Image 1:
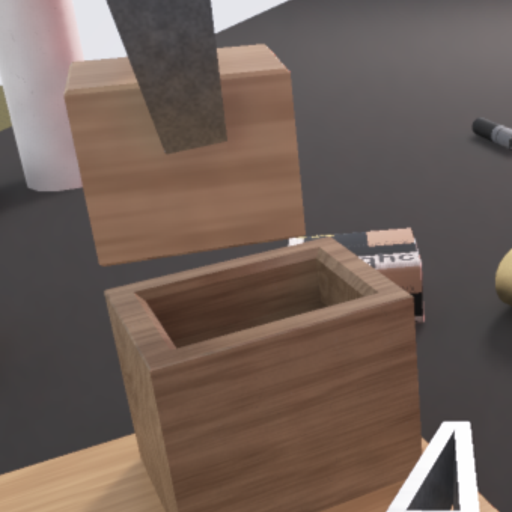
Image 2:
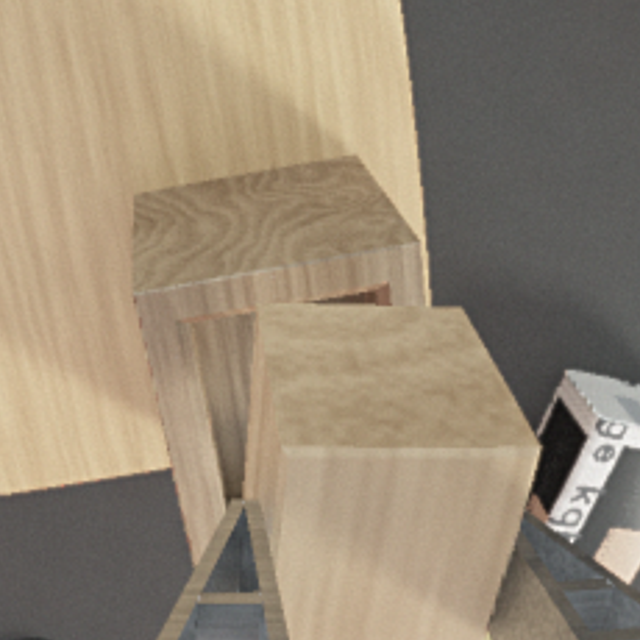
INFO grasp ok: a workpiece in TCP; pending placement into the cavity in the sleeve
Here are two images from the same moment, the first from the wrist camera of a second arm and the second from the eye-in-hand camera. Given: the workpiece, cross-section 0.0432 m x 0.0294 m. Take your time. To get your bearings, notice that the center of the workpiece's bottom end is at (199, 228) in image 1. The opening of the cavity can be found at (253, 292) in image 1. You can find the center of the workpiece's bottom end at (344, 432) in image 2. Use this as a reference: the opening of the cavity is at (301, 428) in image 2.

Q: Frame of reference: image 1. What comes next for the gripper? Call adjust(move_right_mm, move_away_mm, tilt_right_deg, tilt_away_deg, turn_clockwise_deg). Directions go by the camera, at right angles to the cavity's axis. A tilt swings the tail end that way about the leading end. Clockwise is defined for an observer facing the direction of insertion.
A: adjust(9.9, -2.8, -1, 2, -12)
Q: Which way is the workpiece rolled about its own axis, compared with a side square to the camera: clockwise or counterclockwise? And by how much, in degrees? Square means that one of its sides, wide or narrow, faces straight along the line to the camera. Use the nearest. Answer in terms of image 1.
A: 2.0° counterclockwise
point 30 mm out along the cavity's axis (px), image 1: (236, 169)
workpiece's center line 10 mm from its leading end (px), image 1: (193, 186)
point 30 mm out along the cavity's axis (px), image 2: (330, 539)
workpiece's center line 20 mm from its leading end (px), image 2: (365, 514)
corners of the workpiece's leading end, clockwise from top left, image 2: (261, 305), (453, 310), (411, 538), (244, 538)
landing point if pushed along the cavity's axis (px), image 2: (325, 378)
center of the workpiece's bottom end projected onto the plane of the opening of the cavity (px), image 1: (210, 294)
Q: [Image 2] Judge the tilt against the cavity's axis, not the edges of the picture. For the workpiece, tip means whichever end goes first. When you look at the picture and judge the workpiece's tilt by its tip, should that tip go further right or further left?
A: The tip should go further left.
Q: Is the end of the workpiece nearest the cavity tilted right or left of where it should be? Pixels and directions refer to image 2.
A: right
